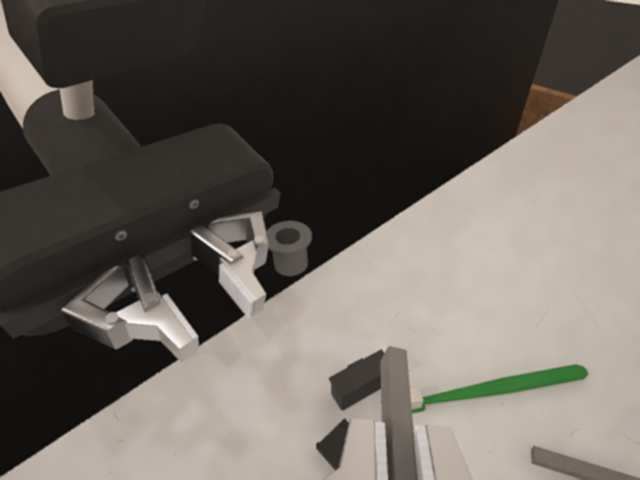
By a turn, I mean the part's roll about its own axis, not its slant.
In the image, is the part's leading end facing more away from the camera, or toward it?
Away
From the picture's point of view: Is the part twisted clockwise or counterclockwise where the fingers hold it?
Clockwise
